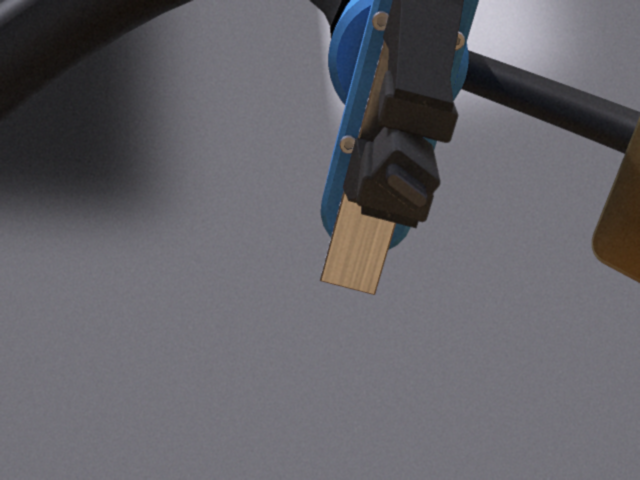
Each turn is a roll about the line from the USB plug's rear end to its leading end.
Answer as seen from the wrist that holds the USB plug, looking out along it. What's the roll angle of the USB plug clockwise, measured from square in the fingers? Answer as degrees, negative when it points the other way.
-23

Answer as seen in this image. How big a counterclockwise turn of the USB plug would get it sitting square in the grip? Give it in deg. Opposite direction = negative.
23
